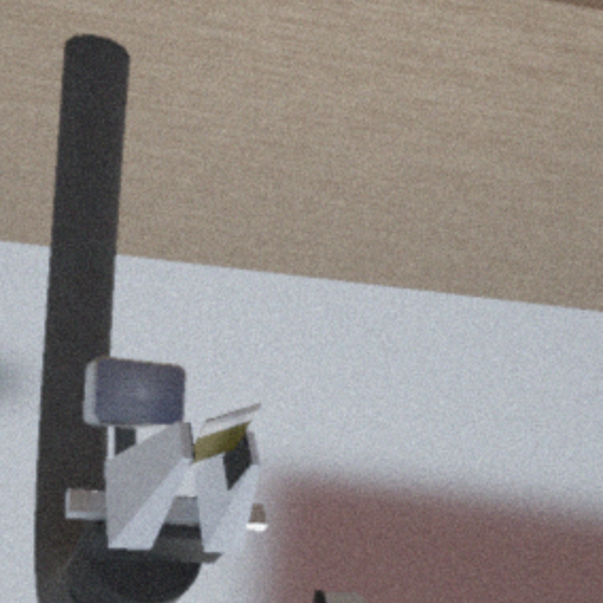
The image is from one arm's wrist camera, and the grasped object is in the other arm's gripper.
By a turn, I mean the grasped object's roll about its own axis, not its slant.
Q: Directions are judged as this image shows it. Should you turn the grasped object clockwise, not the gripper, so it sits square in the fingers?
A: Yes
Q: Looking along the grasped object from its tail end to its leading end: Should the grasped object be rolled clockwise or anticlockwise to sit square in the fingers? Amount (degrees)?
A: Anticlockwise, 24 degrees
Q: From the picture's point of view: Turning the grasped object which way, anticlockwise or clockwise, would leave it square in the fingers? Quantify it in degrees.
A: Clockwise, 24 degrees
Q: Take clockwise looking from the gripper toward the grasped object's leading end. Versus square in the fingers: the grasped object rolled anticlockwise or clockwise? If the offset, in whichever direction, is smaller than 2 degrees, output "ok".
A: Clockwise
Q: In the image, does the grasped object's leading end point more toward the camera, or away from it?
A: Toward
